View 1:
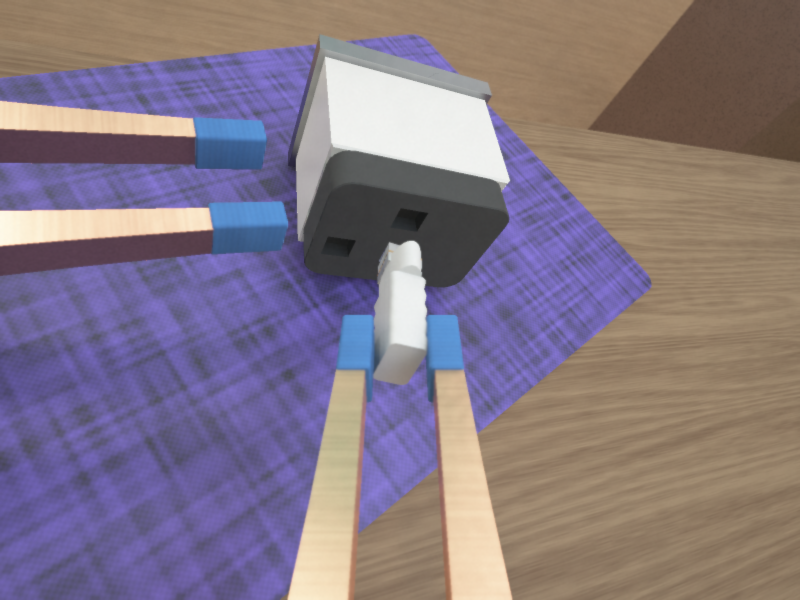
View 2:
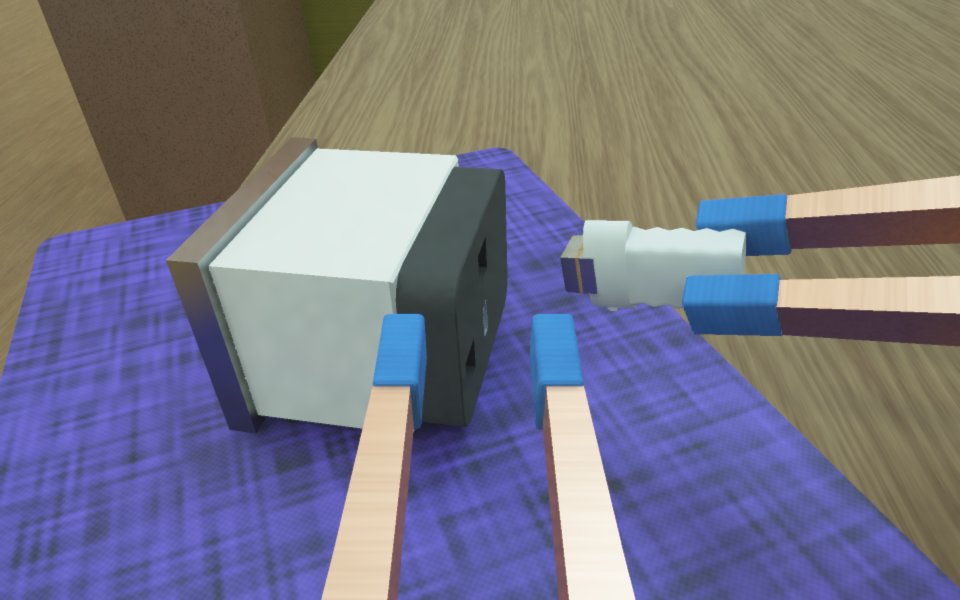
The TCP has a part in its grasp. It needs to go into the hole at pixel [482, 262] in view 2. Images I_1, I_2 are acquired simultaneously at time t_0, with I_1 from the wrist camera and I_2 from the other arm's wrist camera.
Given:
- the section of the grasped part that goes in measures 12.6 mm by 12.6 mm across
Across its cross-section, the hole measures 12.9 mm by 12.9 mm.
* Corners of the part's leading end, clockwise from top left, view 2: (571, 236), (576, 268), (565, 290), (560, 257)
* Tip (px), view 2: (568, 263)
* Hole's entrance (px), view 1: (409, 220)
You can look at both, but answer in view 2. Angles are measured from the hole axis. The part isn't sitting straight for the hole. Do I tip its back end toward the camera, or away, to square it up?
Away
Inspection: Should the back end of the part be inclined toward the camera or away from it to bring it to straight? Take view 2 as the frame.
The back end should be inclined 14° away from the camera.
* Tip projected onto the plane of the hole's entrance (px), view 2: (473, 256)
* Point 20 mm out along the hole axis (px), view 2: (541, 266)
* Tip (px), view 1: (399, 258)
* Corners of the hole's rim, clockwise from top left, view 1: (400, 208), (428, 212), (416, 231), (390, 227)
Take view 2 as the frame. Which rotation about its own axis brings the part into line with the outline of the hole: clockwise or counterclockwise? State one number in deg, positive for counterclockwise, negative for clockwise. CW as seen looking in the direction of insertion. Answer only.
-1
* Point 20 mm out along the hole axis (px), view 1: (415, 257)
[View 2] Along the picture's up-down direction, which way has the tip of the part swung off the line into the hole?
Downward
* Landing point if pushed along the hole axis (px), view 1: (390, 199)
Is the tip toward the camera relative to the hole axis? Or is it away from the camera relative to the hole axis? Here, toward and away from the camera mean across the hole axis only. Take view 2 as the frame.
Toward
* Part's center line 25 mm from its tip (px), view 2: (650, 267)
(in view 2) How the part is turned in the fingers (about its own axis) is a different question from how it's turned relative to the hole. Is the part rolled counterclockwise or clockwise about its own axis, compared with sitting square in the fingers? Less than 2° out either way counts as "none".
Clockwise
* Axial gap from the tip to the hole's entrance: 29.9 mm
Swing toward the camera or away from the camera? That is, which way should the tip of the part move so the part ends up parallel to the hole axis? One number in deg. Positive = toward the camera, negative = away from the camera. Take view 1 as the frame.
13
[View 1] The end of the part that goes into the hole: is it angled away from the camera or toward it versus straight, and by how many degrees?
Away from the camera, 13°
